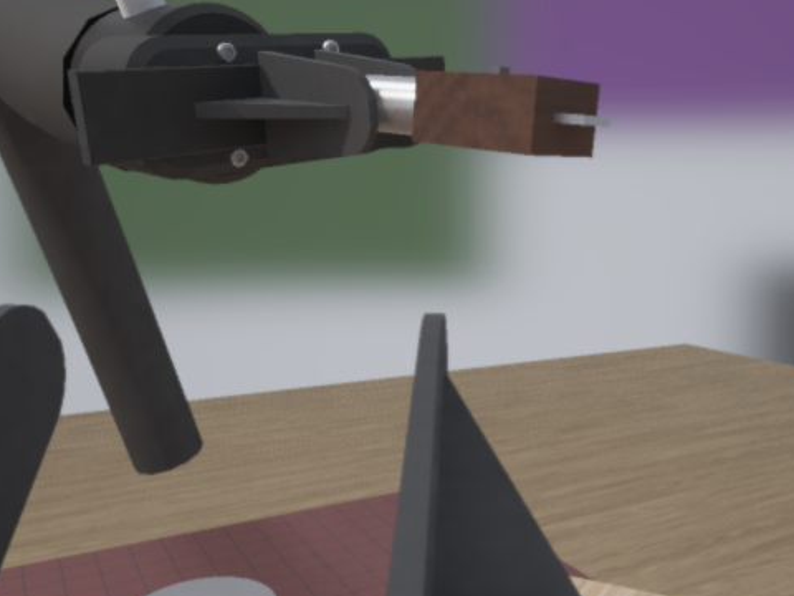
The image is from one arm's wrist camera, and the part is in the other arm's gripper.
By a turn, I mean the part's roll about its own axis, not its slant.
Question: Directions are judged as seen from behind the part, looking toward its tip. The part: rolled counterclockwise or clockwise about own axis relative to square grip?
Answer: Counterclockwise
